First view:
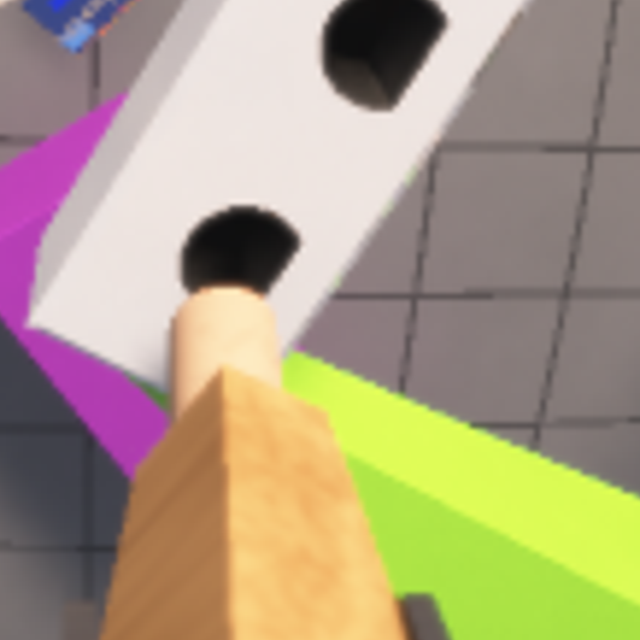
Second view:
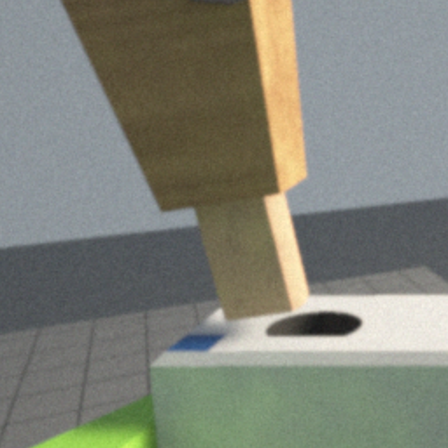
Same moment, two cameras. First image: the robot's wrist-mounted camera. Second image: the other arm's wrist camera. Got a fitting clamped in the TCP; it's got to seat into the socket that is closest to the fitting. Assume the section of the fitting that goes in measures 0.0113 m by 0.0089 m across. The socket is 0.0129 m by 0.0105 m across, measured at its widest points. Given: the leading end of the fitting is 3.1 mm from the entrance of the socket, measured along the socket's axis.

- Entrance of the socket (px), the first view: (242, 264)
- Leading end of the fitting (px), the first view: (223, 329)
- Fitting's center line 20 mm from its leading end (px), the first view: (230, 467)
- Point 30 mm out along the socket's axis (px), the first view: (266, 427)
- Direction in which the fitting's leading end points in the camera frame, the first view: [0.04, -0.53, 0.85]
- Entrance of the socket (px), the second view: (314, 326)
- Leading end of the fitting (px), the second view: (267, 307)
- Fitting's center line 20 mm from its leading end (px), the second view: (231, 168)
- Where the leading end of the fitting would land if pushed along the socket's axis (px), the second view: (269, 329)
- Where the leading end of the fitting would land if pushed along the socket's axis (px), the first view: (222, 314)
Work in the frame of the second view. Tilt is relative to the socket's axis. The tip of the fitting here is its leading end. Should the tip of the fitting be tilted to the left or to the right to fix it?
The tip should be tilted to the left.
